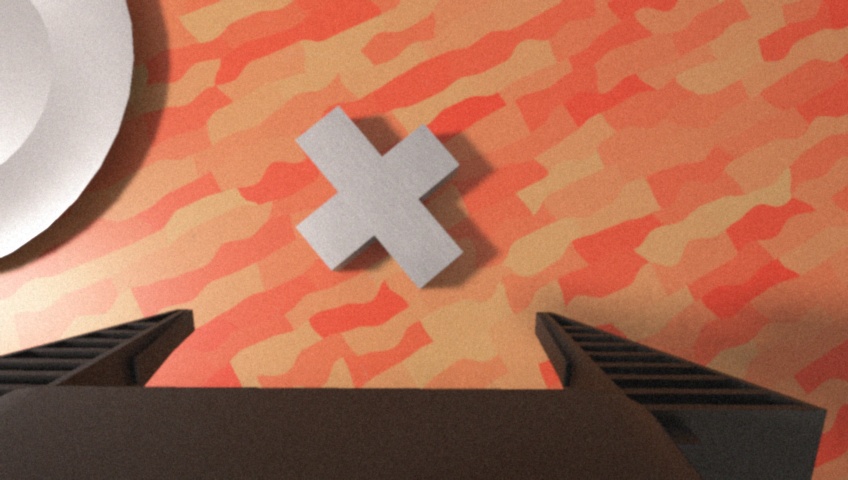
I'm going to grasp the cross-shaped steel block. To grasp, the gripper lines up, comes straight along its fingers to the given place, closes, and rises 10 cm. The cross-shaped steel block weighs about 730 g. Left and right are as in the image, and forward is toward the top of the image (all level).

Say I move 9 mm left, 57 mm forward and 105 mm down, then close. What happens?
It's held firmly, and lifts cleanly.

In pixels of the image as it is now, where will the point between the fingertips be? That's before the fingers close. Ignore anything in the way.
(369, 200)

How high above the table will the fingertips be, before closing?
14 mm

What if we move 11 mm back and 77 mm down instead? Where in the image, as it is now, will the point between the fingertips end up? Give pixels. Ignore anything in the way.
(382, 337)

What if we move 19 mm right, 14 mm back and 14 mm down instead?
(426, 361)

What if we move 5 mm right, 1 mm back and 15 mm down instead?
(386, 321)

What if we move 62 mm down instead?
(380, 313)

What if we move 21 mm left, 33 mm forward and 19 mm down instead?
(311, 222)

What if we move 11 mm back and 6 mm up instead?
(362, 362)

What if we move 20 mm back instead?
(364, 390)

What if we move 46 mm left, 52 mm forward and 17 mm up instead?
(196, 136)
